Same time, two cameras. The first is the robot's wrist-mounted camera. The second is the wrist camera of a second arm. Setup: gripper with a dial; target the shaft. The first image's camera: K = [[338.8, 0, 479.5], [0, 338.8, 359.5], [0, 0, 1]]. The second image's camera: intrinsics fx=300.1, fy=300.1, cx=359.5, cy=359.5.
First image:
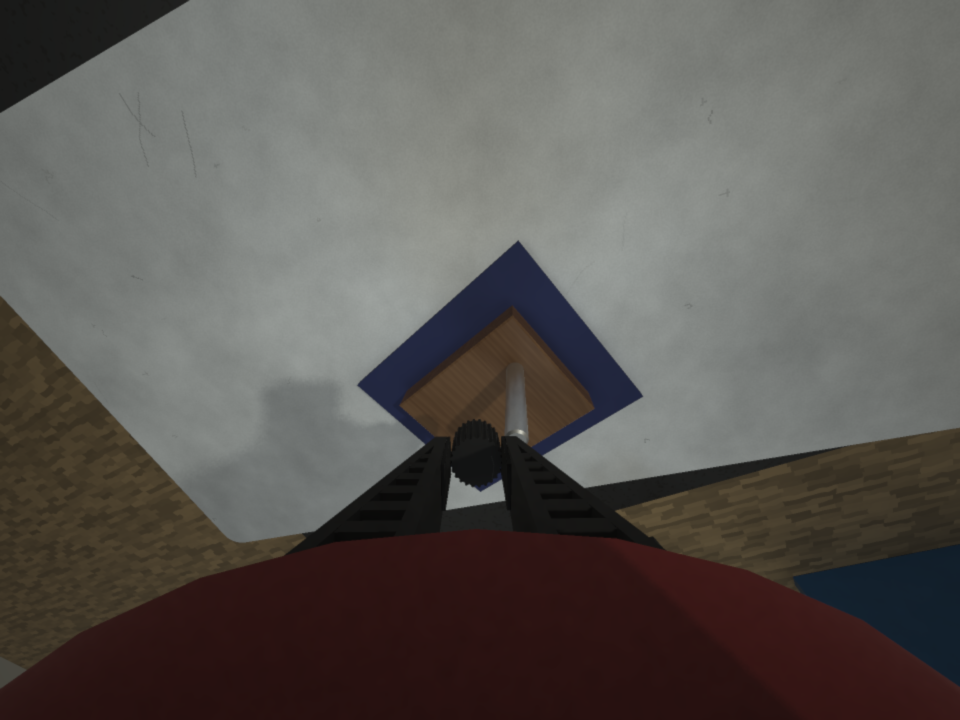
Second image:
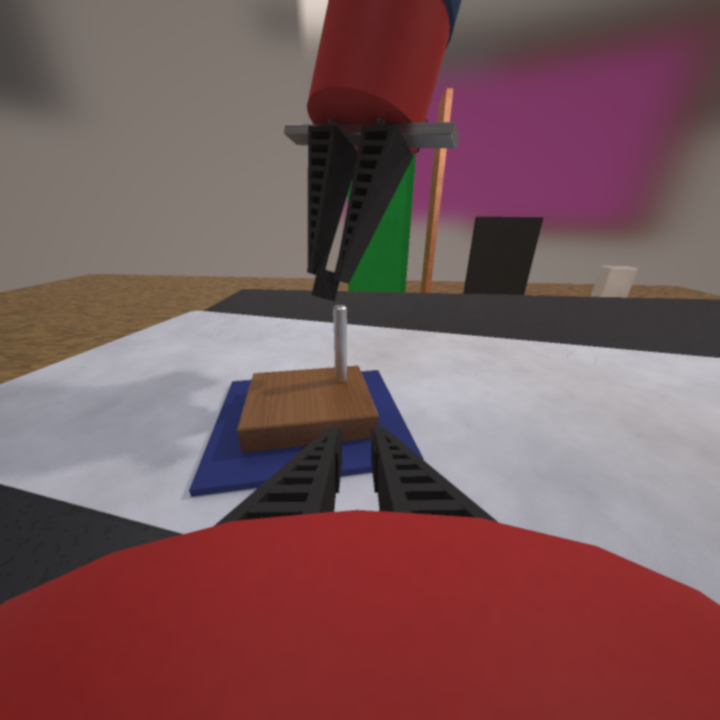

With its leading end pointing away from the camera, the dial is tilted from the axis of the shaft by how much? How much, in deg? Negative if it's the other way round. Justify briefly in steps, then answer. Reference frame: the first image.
Leading end at [476, 440]
10 mm back along its center line: [476, 451]
If it were straight, that would be at [473, 460]
The difference has a component of 7.6 px nearer to the camera
At about 2.29 px/mm, that's 7.6 / 2.29 = 3.3 mm
Its rear end leans asin(3.3 / 10) = 19° that way, so its leading end points further from the camera
Answer: 19

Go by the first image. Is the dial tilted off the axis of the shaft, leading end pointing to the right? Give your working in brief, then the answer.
Leading end at [476, 440]
10 mm back along its center line: [476, 451]
If it were straight, that would be at [473, 460]
The difference has a component of 2.5 px to the right
At about 2.99 px/mm, that's 2.5 / 2.99 = 0.8 mm
Its rear end leans asin(0.8 / 10) = 5° that way, so its leading end points to the left
Answer: No

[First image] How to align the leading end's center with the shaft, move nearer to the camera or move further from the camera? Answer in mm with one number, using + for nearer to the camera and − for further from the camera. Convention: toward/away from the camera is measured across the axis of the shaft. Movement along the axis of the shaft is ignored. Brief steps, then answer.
The first image: leading end at [476, 440], shaft at [516, 440]
The second image: leading end at [323, 298], shaft at [339, 306]
Let g be the gap along the axis, d the offset away from the first image's camera, and s the offset to the right in the first image
s ≈ -14.7 mm
In the first image it looks 0.0 mm out along the axis: 0.64 g + 0.76 d + 0.07 s = 0.0
In the second image it looks 5.5 mm out along the axis: 0.96 g - 0.22 d - 0.16 s = 5.5
Solving: g = 3.0 mm, d = -1.2 mm
Answer: -1.2

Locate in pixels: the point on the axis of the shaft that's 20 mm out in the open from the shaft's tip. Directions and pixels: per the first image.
[517, 482]

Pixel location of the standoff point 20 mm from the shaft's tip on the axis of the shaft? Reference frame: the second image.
[339, 275]

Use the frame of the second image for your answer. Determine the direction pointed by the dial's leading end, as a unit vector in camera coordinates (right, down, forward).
[-0.26, 0.95, 0.20]

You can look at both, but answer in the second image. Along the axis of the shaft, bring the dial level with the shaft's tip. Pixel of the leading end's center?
[323, 302]

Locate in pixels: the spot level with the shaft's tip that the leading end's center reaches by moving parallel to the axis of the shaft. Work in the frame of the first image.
[477, 435]
